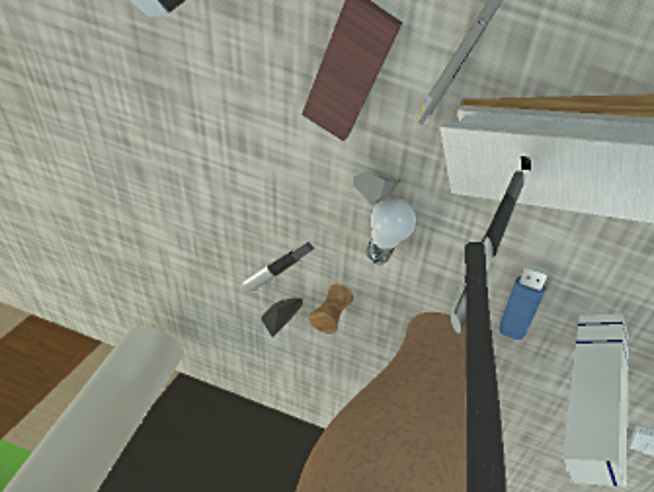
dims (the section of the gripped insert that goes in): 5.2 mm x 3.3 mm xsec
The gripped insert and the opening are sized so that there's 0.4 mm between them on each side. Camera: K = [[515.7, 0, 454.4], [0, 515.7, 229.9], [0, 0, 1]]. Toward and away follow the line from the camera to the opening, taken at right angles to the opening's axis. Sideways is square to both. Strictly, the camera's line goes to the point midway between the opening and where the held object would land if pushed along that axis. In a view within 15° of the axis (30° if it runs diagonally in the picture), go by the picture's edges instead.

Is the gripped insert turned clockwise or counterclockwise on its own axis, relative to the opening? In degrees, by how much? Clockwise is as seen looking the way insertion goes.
Can't tell exactly from this view: somewhere between 32 degrees clockwise and 10 degrees counterclockwise. I'd look again from closer, or from another side.
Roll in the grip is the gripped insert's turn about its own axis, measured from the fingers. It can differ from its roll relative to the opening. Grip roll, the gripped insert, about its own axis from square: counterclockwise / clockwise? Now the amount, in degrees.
Hard to tell from this view: probably between 2 degrees clockwise and 40 degrees counterclockwise. I'd look again from closer, or from another side.
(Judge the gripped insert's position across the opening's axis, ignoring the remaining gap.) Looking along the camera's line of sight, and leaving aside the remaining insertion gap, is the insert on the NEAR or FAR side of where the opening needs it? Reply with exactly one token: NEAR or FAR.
FAR
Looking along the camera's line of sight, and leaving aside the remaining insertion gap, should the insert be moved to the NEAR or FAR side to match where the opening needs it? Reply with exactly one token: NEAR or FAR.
NEAR
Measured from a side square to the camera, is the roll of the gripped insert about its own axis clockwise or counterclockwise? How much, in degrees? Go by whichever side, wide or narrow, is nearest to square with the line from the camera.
Hard to tell from this view: somewhere between 8 degrees clockwise and 33 degrees counterclockwise. I'd look again from closer, or from another side.
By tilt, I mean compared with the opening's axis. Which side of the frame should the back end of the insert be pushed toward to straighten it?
Left
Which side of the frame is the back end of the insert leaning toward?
Right
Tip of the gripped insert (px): [520, 176]
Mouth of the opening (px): [525, 163]
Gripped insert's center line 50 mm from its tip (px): [481, 264]
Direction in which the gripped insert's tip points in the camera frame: [0.33, -0.64, 0.69]
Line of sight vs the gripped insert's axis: 38 degrees
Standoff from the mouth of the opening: 4.9 mm
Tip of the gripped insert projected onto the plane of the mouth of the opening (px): [524, 170]
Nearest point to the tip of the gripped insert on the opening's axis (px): [521, 169]
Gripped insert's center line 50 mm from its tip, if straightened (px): [463, 254]
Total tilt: 7 degrees
